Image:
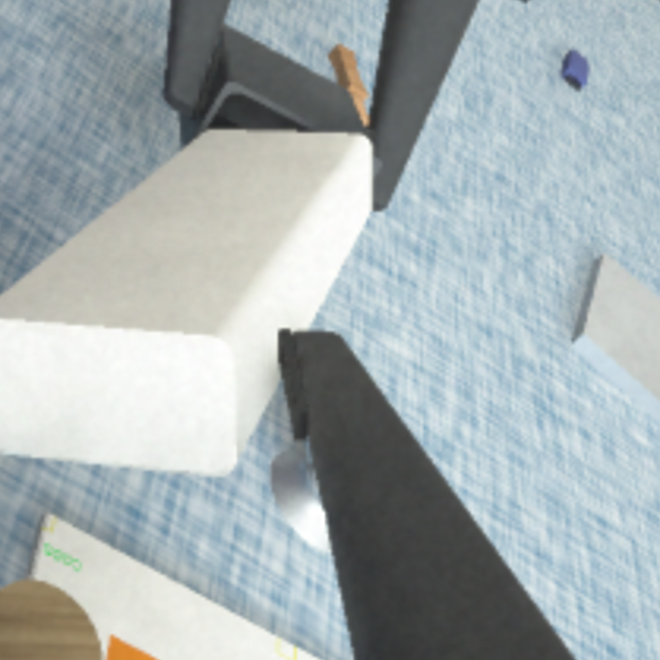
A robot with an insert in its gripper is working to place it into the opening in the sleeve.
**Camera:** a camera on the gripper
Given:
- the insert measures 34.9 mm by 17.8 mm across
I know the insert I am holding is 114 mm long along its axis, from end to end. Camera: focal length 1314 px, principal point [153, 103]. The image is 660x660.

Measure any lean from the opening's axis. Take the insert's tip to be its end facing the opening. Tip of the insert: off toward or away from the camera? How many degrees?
Away, 13°

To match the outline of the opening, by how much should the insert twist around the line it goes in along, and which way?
Clockwise, 32°.

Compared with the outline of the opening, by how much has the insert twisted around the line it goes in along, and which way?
Anticlockwise, 32°.

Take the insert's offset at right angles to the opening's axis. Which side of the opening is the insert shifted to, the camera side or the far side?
The camera side, 2.2 mm.

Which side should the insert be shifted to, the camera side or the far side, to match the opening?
The far side, 2.2 mm.

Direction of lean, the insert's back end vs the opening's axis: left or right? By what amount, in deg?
left, 15 degrees

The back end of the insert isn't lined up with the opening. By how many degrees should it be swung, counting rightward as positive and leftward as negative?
+15°
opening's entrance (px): [282, 161]
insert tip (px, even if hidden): [285, 173]
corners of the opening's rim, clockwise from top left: [231, 87], [376, 163], [330, 232], [187, 158]
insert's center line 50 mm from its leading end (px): [223, 245]
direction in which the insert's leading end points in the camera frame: [0.30, -0.19, 0.94]
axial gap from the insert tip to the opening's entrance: 11.7 mm
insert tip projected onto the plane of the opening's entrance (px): [279, 152]
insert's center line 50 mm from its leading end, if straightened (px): [315, 289]
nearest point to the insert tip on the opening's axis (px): [287, 183]
